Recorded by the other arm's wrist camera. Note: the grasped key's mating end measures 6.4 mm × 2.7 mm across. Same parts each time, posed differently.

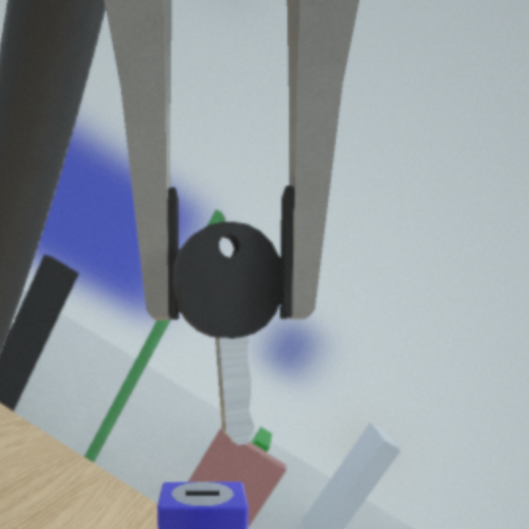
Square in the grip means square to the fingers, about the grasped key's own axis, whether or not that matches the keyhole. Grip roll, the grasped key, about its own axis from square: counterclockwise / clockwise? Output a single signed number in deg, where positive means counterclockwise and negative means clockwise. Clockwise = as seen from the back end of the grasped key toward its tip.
19
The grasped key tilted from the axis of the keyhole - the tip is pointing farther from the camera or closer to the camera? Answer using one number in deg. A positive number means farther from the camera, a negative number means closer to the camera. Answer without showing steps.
-2

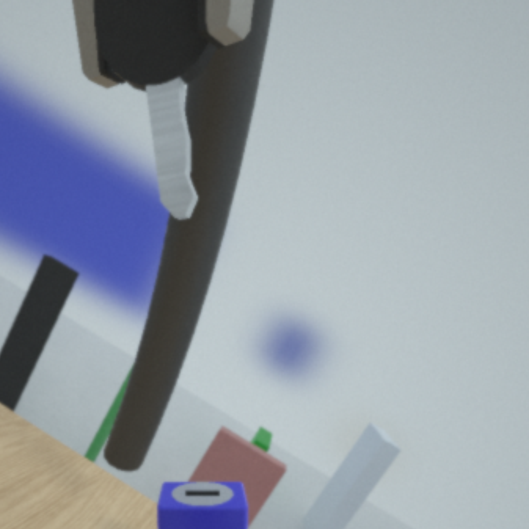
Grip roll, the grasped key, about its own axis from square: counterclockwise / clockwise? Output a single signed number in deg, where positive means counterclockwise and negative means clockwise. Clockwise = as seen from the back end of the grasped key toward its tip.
20
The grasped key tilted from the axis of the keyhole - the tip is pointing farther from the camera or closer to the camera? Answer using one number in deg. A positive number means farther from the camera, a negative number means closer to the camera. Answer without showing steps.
0

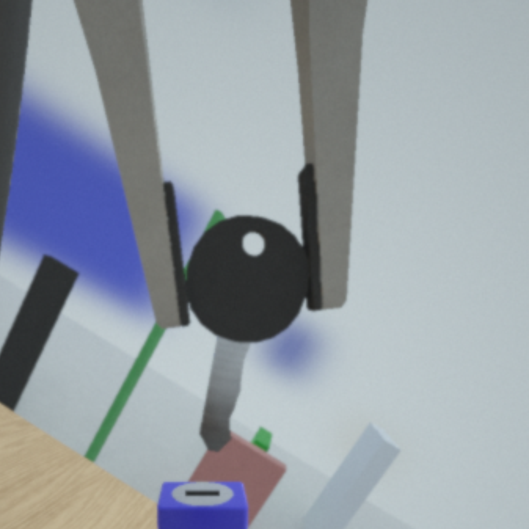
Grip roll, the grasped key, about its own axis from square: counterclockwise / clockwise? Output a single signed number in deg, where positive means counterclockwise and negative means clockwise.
0
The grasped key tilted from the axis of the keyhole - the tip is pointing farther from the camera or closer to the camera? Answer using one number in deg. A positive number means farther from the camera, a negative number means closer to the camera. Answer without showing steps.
1

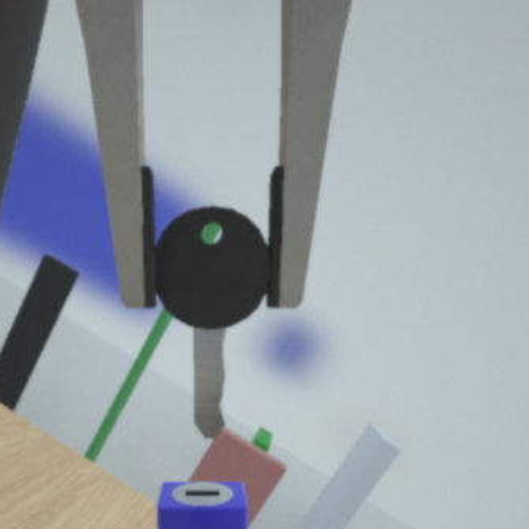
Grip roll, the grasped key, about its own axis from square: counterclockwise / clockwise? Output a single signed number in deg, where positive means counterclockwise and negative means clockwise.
-9
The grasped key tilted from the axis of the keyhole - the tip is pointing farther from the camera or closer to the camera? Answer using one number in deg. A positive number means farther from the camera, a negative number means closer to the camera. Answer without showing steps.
0

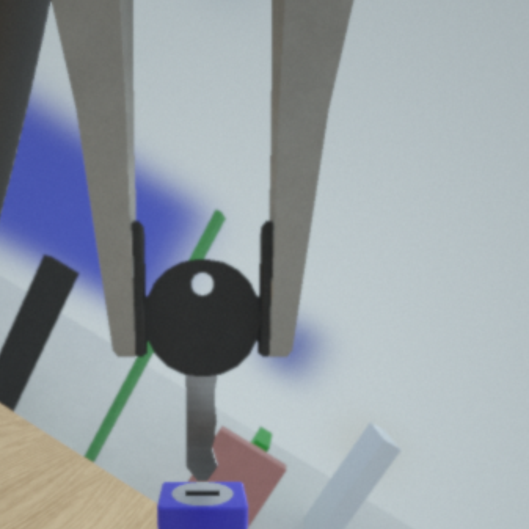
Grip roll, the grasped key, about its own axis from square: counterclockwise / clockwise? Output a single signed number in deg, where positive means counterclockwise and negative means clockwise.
0
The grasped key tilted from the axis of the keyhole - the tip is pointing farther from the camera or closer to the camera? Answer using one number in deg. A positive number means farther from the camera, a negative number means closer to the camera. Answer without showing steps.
0
